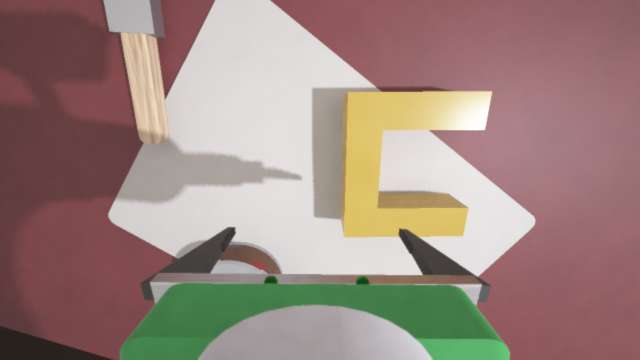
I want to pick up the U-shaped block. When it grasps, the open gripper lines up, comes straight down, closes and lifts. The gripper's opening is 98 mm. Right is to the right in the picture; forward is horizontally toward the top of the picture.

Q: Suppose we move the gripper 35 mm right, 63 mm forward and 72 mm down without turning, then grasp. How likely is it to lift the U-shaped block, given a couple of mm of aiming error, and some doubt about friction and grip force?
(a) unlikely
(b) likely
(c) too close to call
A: a
